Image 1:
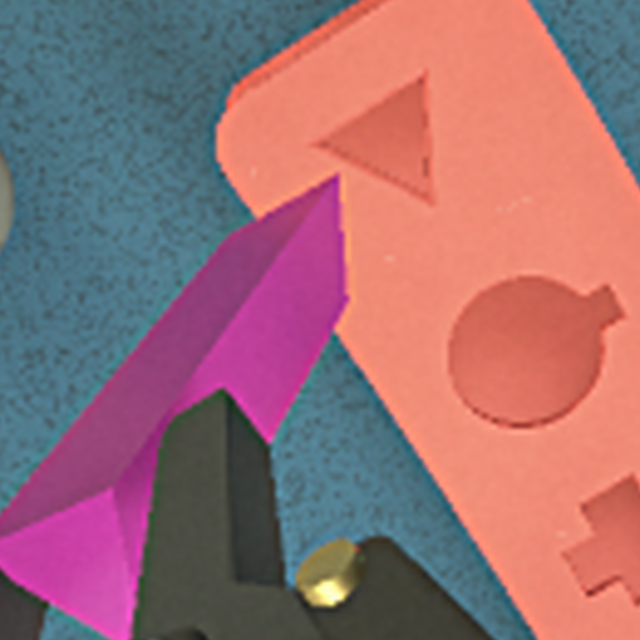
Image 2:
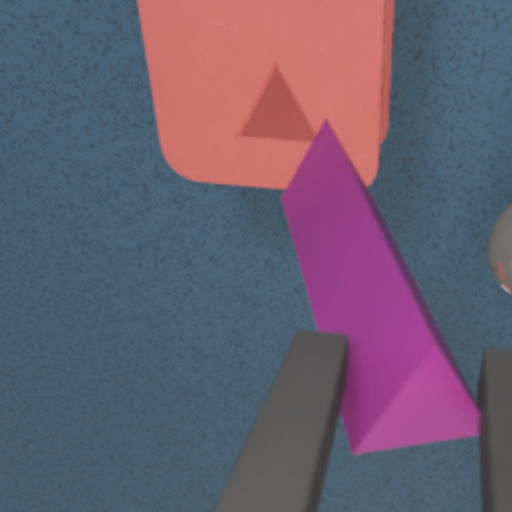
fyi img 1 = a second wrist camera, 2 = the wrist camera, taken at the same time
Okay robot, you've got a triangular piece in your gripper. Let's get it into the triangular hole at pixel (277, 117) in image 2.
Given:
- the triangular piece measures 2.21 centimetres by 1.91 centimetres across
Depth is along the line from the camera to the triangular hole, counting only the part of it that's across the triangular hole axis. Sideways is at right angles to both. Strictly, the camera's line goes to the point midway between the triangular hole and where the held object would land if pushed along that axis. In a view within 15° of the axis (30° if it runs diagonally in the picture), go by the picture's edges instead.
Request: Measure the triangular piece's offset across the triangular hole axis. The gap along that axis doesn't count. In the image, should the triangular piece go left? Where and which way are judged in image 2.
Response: Yes
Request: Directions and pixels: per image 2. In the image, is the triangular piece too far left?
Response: No
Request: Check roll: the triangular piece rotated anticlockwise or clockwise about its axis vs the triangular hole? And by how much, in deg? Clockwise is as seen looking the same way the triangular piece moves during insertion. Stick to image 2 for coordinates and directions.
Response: clockwise, 0.1°
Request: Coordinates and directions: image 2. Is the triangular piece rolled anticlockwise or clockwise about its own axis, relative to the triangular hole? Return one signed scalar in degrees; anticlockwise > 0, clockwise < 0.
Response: -0.1
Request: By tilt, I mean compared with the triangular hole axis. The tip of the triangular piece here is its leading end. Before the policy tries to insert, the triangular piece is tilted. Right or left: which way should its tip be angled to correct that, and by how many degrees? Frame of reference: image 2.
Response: Right, 17.4 degrees
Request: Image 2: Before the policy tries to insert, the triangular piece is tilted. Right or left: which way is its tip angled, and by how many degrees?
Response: Left, 17.4 degrees
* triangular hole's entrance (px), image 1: (390,139)
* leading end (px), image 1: (304,237)
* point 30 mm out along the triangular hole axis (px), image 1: (405,171)
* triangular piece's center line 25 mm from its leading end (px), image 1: (255,308)
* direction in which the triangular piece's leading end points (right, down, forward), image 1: [0.38, -0.57, 0.73]
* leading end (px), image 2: (326,170)
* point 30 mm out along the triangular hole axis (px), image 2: (250,158)
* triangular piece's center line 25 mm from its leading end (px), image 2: (346,219)
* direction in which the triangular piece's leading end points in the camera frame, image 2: [-0.26, -0.61, 0.75]
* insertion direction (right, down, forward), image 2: [0.07, -0.60, 0.80]
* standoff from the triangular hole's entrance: 3.24 cm
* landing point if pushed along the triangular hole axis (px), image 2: (345,124)
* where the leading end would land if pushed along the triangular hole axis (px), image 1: (302,193)
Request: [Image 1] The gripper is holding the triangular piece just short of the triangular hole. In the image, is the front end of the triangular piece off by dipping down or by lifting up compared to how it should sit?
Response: up
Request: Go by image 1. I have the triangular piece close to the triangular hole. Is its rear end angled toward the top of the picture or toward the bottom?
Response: Bottom
